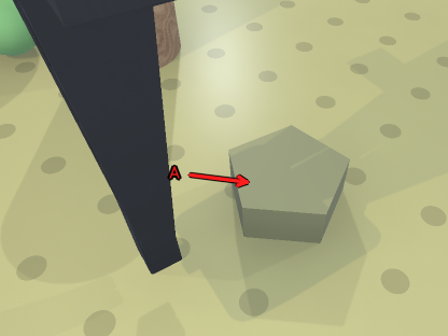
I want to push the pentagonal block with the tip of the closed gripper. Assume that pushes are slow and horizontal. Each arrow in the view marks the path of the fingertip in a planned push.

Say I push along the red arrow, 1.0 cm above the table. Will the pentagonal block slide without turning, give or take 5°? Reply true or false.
true
